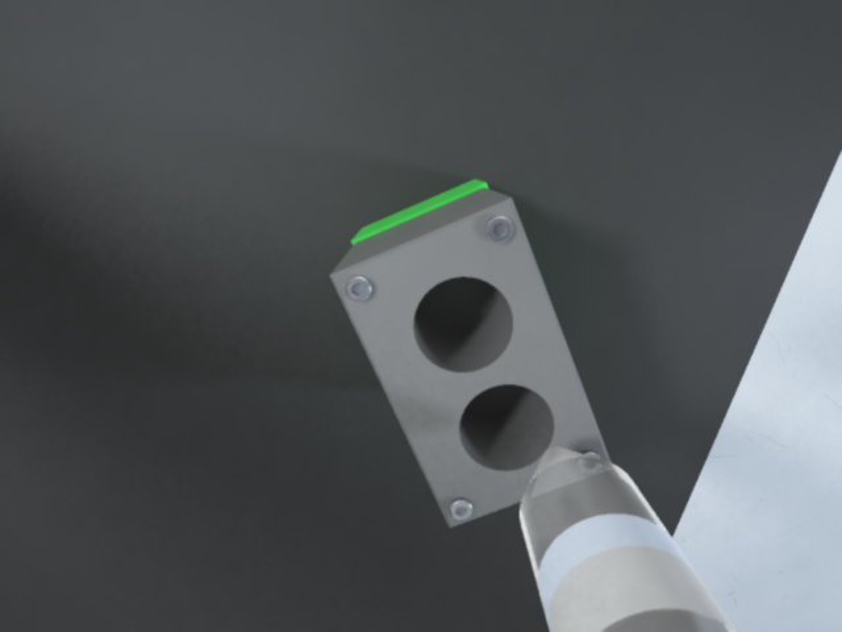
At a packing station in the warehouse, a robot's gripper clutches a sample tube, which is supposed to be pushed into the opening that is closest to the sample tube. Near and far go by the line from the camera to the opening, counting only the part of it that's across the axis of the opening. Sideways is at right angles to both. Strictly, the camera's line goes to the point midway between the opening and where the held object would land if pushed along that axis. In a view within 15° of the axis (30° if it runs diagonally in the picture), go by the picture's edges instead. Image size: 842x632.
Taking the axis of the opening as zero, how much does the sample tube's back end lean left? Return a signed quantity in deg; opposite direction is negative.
0
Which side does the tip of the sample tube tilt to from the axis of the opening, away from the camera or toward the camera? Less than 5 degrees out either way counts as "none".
none
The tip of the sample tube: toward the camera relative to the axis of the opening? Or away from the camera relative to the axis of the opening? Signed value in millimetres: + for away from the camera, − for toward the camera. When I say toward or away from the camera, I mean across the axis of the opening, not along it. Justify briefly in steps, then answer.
Tip at (555, 458), opening at (506, 428)
Gap along the axis ≈ 14.4 mm
Pushed straight in, it lands at (542, 429)
Its miss has a component of 13.4 px away from the camera
Scale that way ≈ 3.49 px/mm
Offset = 13.4 / 3.49 = 3.8 mm
=> 3.8
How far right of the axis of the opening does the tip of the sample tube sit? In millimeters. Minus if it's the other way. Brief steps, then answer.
Tip at (555, 458), opening at (506, 428)
Gap along the axis ≈ 14.4 mm
Pushed straight in, it lands at (542, 429)
Its miss has a component of 32.6 px right
Scale that way ≈ 3.87 px/mm
Offset = 32.6 / 3.87 = 8.4 mm
=> 8.4
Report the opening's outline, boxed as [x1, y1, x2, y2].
[459, 384, 554, 471]
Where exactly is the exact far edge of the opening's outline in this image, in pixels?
(522, 467)
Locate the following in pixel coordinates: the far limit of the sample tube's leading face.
(559, 469)
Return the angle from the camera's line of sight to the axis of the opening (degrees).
28 degrees
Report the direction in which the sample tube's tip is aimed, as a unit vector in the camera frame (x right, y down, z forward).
[0.01, -0.23, 0.97]
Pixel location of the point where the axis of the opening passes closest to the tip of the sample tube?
(516, 457)
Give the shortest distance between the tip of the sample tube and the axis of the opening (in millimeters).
9.3 mm
